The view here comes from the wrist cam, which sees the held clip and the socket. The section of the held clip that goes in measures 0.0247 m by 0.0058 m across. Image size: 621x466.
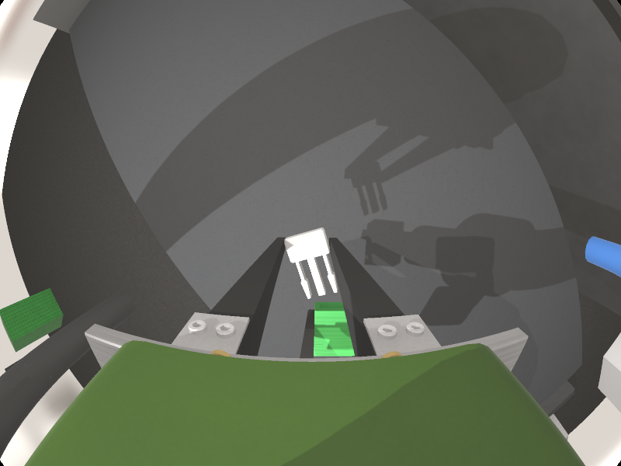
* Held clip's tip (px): (322, 293)
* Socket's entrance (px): (337, 306)
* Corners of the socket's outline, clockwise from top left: (319, 304), (353, 304), (354, 308), (320, 308)
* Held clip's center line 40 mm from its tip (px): (306, 242)
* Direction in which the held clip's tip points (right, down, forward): [0.30, 0.94, 0.15]
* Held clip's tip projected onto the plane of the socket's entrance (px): (322, 305)
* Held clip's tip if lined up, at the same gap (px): (337, 294)
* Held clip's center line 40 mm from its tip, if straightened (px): (324, 240)
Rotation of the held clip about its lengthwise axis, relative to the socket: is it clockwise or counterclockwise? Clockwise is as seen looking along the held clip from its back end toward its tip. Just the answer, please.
Clockwise
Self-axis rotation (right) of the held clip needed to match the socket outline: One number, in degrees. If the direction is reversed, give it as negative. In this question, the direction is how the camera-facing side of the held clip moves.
7
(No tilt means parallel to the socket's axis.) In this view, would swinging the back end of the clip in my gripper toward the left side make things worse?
Yes
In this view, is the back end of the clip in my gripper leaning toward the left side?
Yes
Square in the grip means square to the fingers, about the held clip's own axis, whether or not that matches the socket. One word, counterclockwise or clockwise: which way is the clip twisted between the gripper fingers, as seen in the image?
clockwise
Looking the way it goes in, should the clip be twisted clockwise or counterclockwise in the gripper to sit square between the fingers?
It should be twisted counterclockwise in the gripper.
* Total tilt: 18°
